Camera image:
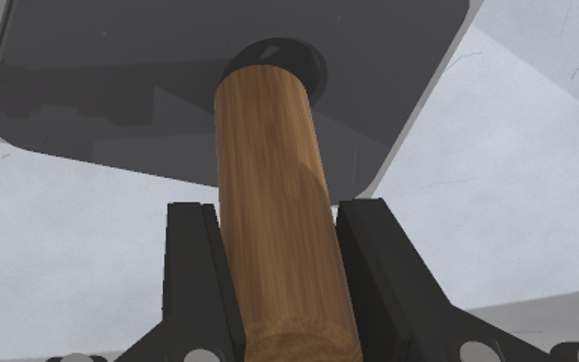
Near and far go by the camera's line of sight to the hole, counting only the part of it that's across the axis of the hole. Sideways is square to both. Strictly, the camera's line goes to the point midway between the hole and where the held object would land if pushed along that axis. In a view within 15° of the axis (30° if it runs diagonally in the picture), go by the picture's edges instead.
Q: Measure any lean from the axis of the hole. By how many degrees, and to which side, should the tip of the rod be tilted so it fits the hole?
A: 7° to the left
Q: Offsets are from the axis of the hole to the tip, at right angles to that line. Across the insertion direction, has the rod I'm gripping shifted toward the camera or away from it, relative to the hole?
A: It has shifted away from the camera.
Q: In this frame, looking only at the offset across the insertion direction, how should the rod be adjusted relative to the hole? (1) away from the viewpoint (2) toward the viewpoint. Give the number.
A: 2
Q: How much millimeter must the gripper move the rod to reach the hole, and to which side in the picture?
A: 3.8 mm to the right
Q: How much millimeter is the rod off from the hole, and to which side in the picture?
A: 3.8 mm to the left
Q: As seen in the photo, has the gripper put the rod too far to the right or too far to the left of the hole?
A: It has put it too far to the left.
